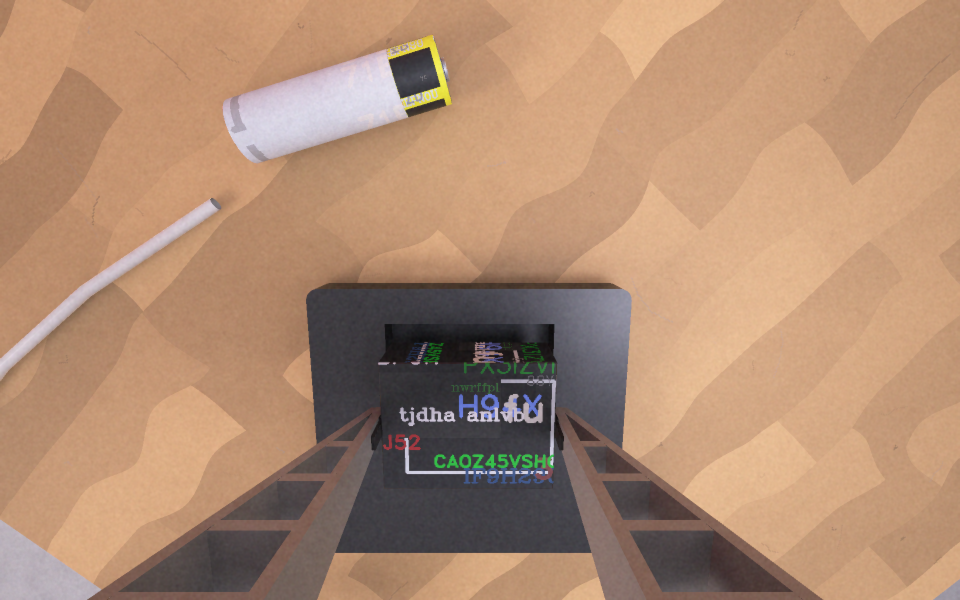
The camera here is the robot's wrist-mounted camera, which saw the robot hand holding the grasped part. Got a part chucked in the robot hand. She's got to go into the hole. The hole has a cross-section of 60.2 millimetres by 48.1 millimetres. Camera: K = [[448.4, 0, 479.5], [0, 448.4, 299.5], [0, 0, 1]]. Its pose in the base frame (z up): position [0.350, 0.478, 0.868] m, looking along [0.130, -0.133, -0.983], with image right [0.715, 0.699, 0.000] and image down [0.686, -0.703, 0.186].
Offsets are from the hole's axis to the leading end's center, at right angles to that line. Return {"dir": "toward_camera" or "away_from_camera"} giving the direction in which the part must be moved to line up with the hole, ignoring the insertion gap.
{"dir": "toward_camera"}
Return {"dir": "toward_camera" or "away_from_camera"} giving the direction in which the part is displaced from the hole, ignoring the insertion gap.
{"dir": "away_from_camera"}
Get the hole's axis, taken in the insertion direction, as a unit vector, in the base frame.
[0.00, 0.00, -1.00]
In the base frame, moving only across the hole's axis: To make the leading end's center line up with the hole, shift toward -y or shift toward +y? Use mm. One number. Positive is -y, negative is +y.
-2
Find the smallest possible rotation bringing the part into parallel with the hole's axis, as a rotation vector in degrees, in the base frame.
[0, 0, 0]
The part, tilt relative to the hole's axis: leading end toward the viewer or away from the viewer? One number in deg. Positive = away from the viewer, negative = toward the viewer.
0
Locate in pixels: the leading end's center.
(469, 398)
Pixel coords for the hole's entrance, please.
(469, 388)
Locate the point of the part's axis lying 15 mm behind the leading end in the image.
(468, 416)
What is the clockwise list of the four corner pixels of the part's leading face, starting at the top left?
(392, 341), (546, 341), (543, 452), (396, 452)
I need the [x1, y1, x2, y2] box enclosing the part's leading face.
[392, 341, 546, 452]
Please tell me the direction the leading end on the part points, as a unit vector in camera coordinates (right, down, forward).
[0.00, -0.19, 0.98]
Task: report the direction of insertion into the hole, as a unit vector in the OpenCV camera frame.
[0.00, -0.19, 0.98]
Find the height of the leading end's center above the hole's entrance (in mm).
2
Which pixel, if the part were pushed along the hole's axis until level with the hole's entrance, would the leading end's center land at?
(469, 396)
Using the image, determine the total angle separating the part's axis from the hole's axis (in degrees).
0
